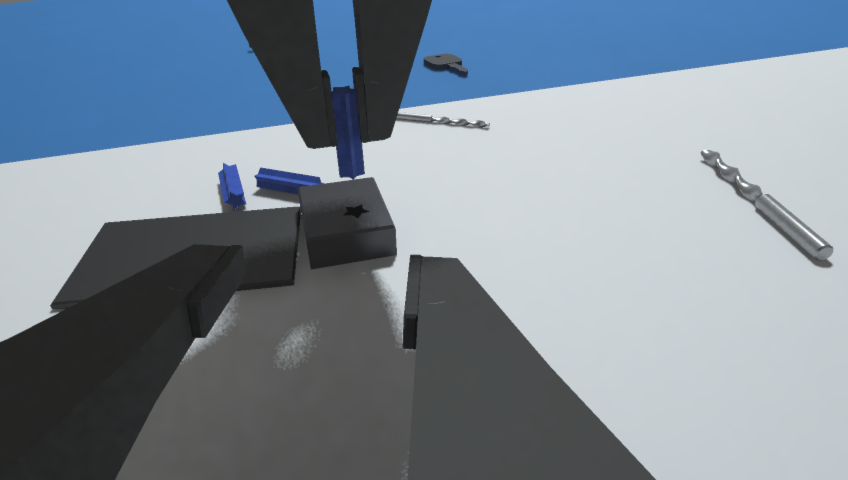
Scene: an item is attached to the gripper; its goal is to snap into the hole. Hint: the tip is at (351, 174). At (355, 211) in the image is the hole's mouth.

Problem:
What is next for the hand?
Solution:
It's lined up and straight, so slide it straight in.
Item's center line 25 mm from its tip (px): (343, 99)
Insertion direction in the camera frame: [0.02, 0.83, 0.55]
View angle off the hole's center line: 60°
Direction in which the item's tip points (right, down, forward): [0.02, 0.83, 0.55]
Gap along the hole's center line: 14 mm
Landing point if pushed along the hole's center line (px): (355, 211)
